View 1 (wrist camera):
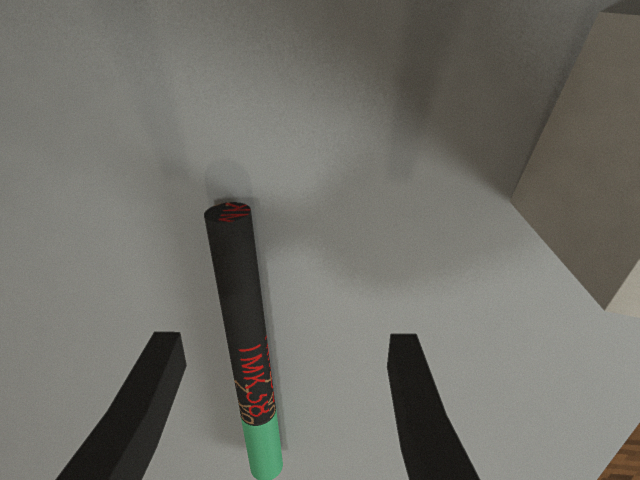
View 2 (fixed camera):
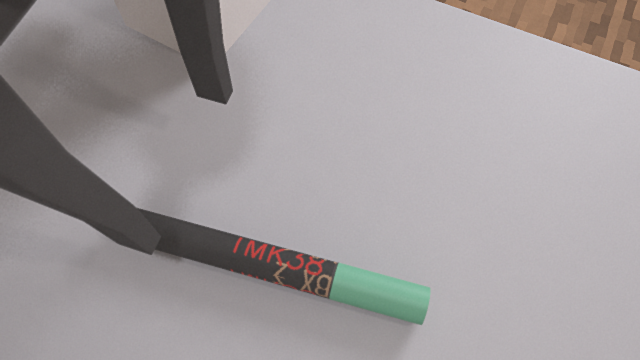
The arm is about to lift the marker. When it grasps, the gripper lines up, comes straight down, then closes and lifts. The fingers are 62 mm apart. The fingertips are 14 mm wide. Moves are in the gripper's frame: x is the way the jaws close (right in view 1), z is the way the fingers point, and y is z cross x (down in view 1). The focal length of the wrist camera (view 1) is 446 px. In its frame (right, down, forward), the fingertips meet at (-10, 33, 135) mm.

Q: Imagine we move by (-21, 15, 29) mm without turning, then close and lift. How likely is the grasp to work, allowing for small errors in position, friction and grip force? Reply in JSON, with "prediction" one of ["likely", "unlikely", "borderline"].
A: {"prediction": "unlikely"}
